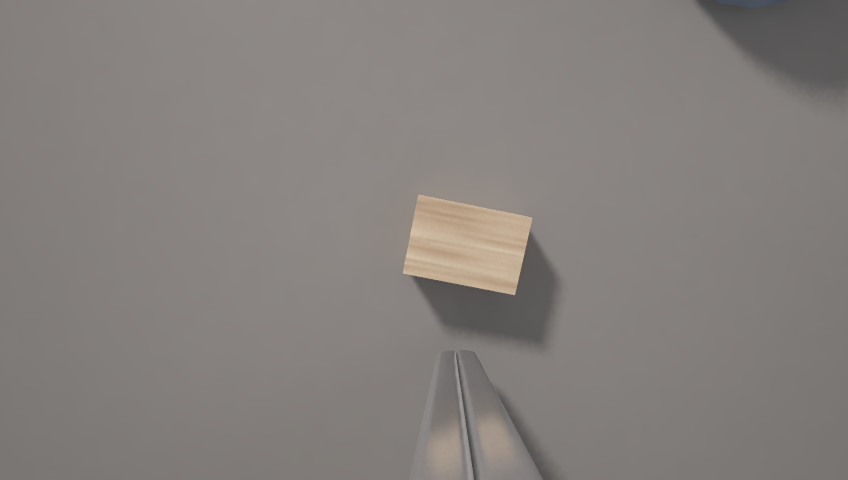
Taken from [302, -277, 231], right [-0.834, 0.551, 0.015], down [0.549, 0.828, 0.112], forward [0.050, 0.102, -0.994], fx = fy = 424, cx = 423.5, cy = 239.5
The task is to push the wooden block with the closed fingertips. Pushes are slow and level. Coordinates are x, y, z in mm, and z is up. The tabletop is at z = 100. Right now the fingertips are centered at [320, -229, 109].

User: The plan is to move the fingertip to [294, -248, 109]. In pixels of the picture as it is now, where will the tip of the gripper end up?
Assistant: [495, 258]

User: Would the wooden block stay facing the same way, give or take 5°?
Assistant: No.

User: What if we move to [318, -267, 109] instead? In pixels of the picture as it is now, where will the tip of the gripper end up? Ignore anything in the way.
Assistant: [391, 249]

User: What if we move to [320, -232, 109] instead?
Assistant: [450, 349]
